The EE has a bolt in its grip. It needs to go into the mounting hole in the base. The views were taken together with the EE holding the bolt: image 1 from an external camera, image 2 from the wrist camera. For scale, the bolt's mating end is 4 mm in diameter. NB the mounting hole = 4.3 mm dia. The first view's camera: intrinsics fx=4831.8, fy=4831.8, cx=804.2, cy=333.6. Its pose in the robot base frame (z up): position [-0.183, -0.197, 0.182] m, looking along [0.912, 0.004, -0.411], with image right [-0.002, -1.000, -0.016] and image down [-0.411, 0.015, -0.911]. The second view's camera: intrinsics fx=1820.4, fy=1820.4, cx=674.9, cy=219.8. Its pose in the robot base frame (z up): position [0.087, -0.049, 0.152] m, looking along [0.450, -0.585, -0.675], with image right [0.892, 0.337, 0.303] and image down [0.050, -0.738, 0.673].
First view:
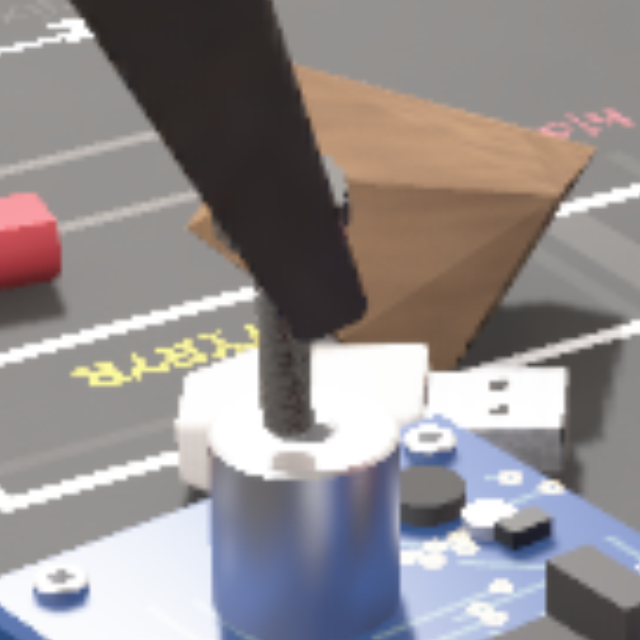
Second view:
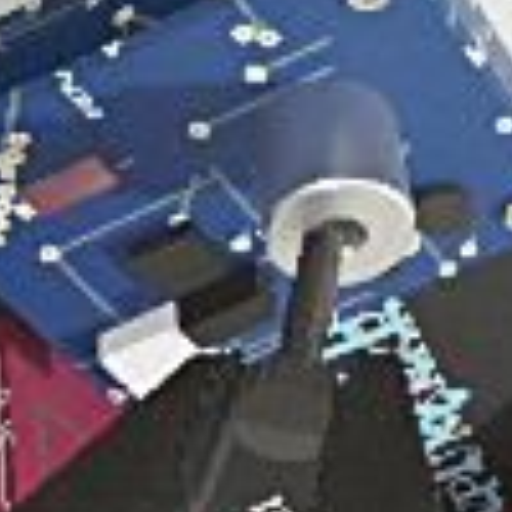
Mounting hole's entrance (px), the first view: [303, 428]
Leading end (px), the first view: [287, 420]
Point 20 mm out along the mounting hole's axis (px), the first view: [299, 181]
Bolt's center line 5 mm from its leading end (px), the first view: [285, 368]
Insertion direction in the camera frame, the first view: [-0.03, 0.89, 0.46]
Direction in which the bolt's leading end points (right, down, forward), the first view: [-0.05, 0.75, 0.66]
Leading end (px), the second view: [324, 240]
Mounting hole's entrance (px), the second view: [340, 236]
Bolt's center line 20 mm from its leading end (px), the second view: [290, 405]
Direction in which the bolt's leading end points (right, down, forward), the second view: [0.00, -0.67, 0.74]
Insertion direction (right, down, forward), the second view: [-0.24, -0.70, 0.67]
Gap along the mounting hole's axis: 1.7 mm
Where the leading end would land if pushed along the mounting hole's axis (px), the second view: [322, 227]
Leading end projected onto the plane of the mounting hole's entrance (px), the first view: [287, 440]
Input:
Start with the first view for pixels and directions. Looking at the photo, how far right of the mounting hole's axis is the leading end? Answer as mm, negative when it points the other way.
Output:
-1.2
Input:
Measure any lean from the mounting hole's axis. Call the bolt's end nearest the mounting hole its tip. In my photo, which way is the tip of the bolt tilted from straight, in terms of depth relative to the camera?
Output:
Away from the camera
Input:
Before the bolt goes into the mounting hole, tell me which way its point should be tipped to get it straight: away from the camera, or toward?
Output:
Toward
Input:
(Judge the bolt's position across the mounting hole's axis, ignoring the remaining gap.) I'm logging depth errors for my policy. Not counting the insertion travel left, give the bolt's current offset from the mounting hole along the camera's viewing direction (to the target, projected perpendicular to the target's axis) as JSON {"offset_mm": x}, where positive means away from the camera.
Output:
{"offset_mm": -1.8}
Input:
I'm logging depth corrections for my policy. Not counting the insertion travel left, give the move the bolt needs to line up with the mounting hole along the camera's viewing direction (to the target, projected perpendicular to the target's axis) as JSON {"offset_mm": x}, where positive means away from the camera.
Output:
{"offset_mm": 1.8}
